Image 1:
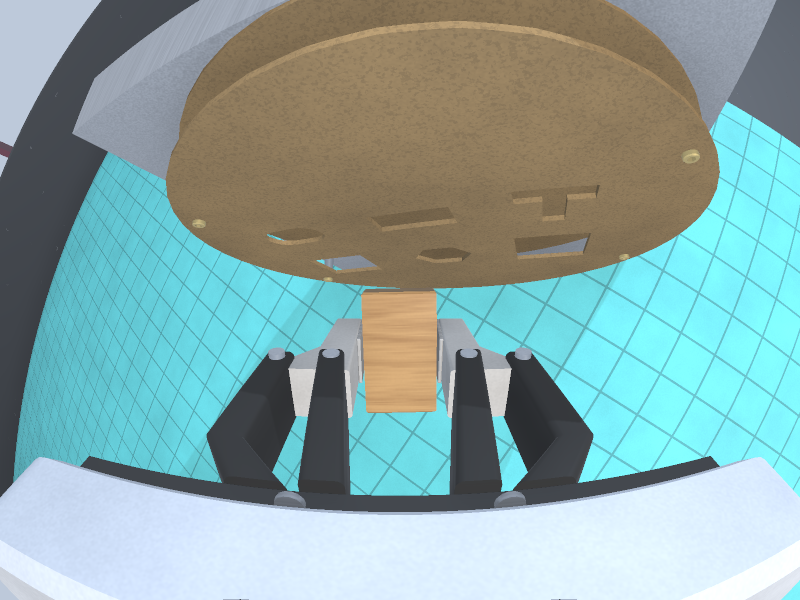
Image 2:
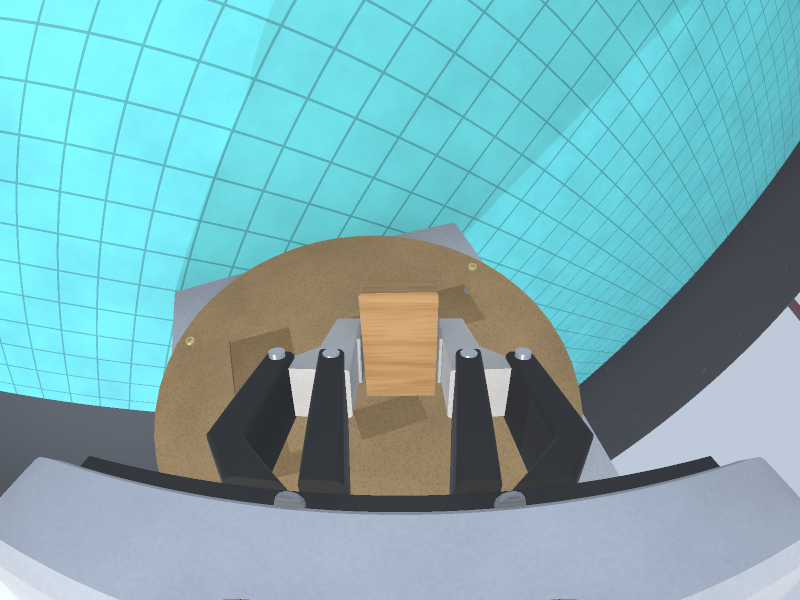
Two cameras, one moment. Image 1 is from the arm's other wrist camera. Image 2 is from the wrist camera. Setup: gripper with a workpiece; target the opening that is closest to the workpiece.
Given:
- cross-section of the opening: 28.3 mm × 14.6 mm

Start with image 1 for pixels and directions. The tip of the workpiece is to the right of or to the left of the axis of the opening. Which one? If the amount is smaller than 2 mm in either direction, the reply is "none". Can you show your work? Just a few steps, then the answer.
Tip at (398, 290), opening at (412, 220)
Gap along the axis ≈ 24.4 mm
Pushed straight in, it lands at (398, 219)
Its miss has a component of 13.4 px to the left
Scale that way ≈ 2.95 px/mm
Offset = 13.4 / 2.95 = 4.5 mm
So: left
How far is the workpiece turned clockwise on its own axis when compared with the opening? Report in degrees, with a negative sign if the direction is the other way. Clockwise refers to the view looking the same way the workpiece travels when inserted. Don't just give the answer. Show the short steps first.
Across its tip, its midline runs from (364, 290) to (433, 289)
Matched to the opening, that would run from (367, 289) to (432, 290)
So it's rolled about 20° clockwise
So: +20
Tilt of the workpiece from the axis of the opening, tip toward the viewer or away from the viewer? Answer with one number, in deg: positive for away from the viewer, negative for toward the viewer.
-19
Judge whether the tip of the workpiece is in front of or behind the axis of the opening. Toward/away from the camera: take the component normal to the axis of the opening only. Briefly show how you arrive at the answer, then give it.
Image 1: tip at (398, 290), opening at (412, 220)
Image 2: tip at (401, 387), opening at (389, 414)
Let g be the gap along the axis, d the offset away from image 1's camera, and s the offset to the right in image 1
s ≈ -4.5 mm
In image 1 it looks 22.4 mm out along the axis: 0.93 g + 0.37 d + 0.01 s = 22.4
In image 2 it looks 9.4 mm out along the axis: 0.42 g + 0.91 d + 0.04 s = 9.4
Solving: g = 24.4 mm, d = -0.7 mm
So: in front
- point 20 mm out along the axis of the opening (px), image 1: (412, 277)
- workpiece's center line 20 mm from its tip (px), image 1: (400, 349)
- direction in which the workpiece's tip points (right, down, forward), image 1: [-0.02, -0.99, -0.16]
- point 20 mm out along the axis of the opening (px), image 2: (388, 392)
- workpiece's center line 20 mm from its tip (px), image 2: (399, 342)
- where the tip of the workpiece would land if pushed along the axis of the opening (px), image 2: (400, 415)
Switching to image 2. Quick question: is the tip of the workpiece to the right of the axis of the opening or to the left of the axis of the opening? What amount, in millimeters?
4.5 mm right
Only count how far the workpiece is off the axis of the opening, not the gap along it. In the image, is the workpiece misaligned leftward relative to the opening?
No
